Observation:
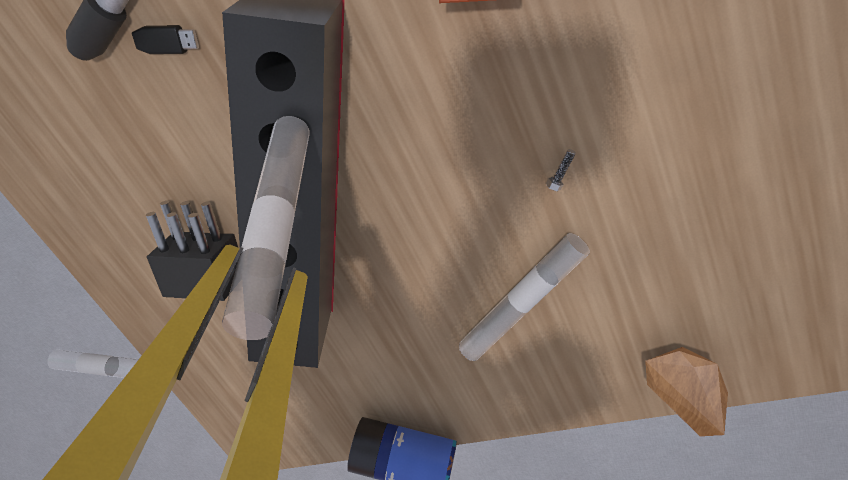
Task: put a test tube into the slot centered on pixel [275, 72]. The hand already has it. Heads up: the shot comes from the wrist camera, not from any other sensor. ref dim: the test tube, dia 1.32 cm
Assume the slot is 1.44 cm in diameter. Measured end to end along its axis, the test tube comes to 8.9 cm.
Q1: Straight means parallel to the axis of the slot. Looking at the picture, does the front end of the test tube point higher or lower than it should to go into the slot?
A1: higher

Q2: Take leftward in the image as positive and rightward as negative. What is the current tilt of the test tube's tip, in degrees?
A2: 3°

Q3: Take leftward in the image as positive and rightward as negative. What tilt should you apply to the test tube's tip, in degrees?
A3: -3°

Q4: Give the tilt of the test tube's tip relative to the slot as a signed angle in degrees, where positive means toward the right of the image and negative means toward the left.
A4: -3°

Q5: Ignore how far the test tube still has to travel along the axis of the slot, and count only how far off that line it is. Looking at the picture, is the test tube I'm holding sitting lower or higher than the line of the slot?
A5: lower

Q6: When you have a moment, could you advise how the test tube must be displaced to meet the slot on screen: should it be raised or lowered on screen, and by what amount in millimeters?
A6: Raised, 20.6 mm

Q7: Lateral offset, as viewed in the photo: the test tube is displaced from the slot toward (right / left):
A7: Right

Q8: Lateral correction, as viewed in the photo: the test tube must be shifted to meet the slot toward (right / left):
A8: Left
